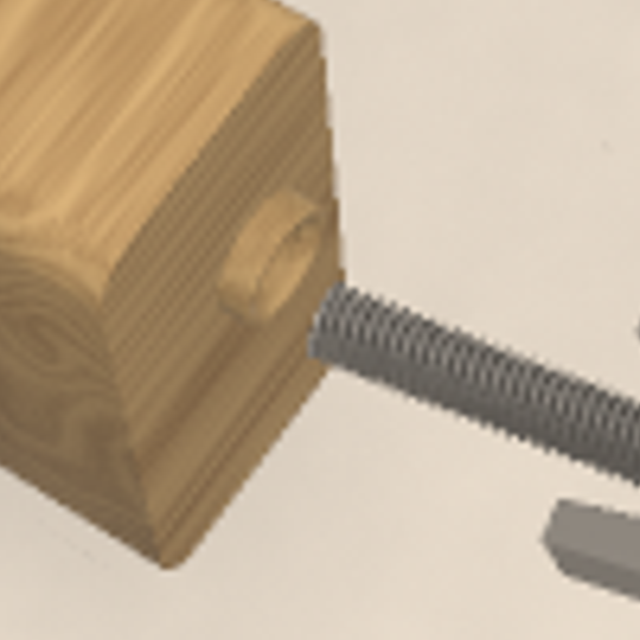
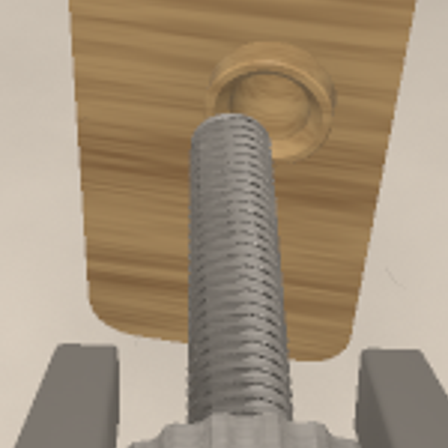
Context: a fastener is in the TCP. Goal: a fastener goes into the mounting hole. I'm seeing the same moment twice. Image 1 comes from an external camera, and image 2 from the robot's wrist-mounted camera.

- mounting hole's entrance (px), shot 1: (287, 268)
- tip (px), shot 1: (323, 319)
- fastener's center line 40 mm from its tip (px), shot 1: (584, 422)
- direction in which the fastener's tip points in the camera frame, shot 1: [-0.91, -0.38, 0.16]
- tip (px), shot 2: (230, 142)
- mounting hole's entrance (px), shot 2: (267, 116)
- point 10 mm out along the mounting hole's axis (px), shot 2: (259, 157)
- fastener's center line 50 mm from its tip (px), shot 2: (240, 434)
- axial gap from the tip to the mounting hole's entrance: 9.2 mm
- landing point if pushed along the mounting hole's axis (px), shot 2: (239, 105)
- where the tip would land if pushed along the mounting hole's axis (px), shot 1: (269, 287)
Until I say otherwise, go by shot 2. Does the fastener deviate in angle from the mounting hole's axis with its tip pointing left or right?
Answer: left
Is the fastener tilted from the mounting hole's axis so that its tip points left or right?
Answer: left
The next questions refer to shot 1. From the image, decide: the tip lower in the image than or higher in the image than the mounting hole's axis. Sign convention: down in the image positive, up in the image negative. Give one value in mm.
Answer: 3.7
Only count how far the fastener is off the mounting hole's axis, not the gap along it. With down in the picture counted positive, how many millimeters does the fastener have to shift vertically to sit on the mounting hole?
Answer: -3.7 mm
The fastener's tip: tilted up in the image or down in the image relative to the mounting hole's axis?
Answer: down
